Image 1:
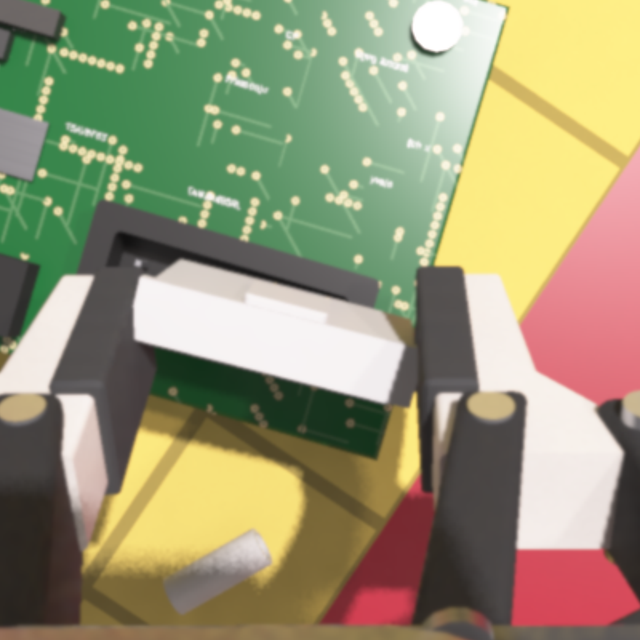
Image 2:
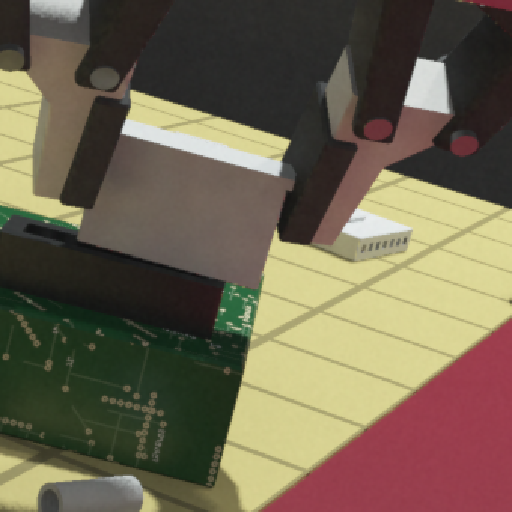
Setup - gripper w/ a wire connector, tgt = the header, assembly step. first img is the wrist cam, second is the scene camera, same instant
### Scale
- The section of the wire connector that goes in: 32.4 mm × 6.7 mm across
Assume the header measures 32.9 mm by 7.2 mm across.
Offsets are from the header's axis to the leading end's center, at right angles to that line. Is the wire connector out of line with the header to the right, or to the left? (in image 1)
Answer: right
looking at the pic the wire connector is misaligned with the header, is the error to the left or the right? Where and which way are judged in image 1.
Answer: to the right
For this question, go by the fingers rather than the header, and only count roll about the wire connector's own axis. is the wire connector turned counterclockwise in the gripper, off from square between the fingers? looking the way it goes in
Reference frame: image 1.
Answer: no
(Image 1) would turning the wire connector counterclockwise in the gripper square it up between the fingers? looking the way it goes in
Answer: yes
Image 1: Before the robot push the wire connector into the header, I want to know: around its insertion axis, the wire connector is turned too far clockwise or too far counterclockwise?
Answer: Too far counterclockwise
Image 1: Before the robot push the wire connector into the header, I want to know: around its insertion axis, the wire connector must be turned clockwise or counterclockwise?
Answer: Clockwise
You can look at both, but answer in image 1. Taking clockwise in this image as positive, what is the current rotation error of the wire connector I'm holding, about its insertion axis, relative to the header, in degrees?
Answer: -2°
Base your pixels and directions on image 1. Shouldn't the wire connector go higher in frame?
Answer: Yes
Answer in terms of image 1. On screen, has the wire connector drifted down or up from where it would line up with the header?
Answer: Down
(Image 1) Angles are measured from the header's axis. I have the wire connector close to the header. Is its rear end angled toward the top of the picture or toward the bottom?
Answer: Bottom
